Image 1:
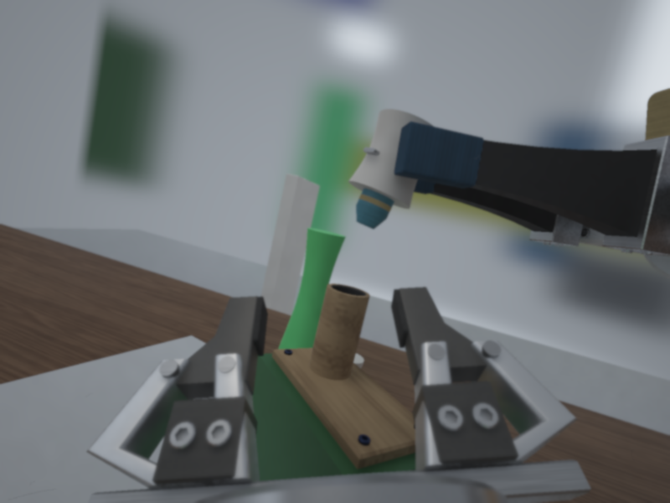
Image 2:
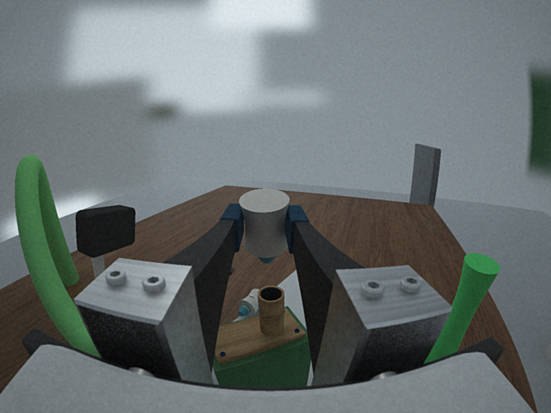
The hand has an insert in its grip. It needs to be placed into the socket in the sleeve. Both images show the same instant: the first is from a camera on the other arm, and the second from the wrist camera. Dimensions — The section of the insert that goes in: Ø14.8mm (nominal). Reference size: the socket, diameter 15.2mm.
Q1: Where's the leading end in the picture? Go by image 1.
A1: (365, 225)

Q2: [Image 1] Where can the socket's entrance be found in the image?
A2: (348, 290)

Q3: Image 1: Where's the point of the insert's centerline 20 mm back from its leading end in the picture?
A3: (384, 183)

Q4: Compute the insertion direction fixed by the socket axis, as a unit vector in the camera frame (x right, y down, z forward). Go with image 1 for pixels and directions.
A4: [-0.22, 0.97, 0.11]

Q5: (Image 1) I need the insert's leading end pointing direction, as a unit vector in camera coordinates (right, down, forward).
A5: [-0.41, 0.91, 0.08]

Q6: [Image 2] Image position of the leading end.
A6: (266, 259)

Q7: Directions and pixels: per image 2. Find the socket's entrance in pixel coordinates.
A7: (271, 293)

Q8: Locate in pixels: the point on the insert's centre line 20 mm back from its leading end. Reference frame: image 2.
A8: (265, 236)

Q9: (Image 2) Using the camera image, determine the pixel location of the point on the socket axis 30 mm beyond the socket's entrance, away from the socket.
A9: (270, 259)

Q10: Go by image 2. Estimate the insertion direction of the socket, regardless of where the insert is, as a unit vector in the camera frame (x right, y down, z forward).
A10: [0.01, 0.96, 0.29]

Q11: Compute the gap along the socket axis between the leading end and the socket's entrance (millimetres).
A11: 30

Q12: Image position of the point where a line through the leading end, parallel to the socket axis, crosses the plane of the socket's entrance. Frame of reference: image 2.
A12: (268, 293)

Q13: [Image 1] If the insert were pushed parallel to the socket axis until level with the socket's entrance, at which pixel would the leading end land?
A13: (349, 291)

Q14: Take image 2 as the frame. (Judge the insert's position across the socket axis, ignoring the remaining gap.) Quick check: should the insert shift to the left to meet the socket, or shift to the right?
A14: It should shift to the right.

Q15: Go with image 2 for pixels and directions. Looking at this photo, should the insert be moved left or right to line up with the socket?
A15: It should be moved right.

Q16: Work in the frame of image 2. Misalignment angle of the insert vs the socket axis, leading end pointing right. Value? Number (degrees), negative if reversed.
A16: 1

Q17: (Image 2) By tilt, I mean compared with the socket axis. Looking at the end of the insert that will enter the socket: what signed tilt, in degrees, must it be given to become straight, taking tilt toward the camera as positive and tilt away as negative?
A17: 11°

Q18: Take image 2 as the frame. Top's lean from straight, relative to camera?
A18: 11° toward the camera.
